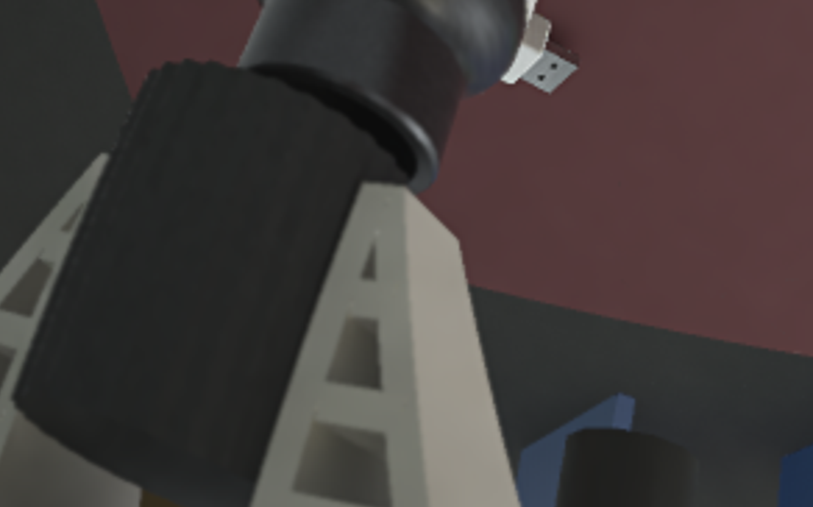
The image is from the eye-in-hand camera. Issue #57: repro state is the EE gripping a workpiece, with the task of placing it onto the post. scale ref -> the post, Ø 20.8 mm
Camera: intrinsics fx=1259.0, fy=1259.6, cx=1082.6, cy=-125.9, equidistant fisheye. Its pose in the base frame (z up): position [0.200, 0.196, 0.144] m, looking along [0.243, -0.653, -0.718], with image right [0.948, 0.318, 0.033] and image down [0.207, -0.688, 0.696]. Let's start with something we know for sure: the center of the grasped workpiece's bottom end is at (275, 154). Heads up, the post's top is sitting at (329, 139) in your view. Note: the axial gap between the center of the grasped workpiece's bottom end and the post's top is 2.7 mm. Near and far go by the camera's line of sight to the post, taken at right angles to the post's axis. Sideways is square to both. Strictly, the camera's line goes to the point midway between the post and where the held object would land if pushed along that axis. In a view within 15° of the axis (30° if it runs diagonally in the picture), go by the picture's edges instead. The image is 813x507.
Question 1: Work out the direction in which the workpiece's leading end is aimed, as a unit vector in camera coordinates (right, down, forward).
[0.00, -0.70, 0.71]
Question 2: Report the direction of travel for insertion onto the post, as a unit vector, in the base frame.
[0.00, 0.00, -1.00]
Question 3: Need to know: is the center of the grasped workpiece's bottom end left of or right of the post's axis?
Left
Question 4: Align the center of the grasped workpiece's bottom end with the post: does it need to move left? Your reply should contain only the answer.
No
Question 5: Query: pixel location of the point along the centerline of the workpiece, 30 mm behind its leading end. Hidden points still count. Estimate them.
(166, 467)
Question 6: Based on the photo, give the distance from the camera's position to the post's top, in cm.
11.8 cm
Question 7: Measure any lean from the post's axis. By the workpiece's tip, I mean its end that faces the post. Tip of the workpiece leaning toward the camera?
Yes
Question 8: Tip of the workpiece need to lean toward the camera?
No
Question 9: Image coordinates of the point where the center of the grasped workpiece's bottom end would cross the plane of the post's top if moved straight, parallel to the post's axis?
(285, 129)
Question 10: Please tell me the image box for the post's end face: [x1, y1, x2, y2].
[230, 69, 433, 199]
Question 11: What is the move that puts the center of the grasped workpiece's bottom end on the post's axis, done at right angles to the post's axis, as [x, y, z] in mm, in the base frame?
[4.6, 0.5, 0.0]
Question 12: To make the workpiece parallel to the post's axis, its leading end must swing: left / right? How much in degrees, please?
Left, 1°
